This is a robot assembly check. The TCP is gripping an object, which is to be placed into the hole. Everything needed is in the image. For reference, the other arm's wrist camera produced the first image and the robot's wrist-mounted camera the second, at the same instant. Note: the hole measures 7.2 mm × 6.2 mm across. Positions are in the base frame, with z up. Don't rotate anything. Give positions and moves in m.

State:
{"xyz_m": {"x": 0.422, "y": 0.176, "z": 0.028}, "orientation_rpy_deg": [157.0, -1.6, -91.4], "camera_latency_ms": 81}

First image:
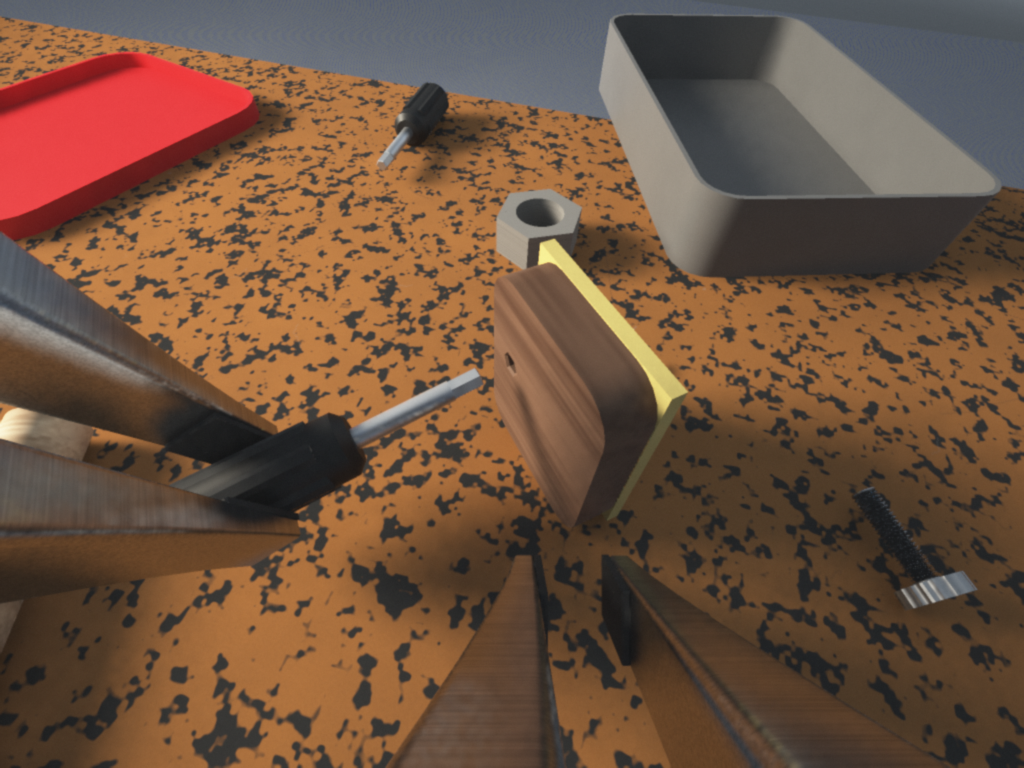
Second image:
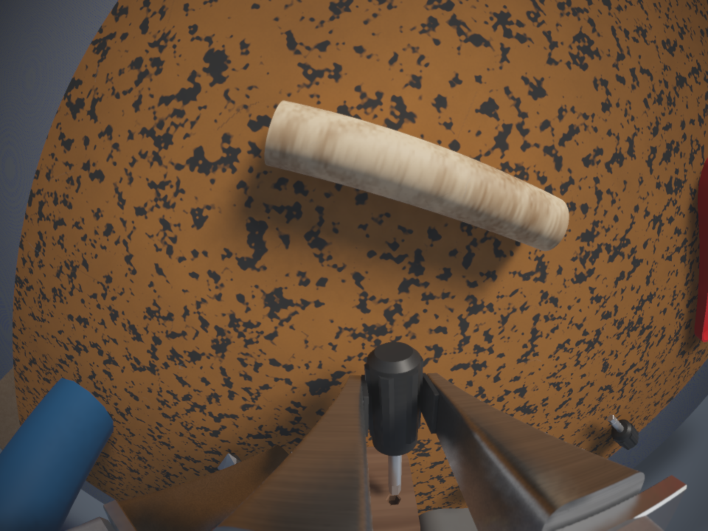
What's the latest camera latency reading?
81 ms
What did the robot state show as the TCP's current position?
{"x": 0.422, "y": 0.176, "z": 0.028}
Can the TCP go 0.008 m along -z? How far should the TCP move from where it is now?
{"x": 0.000, "y": 0.000, "z": -0.008}
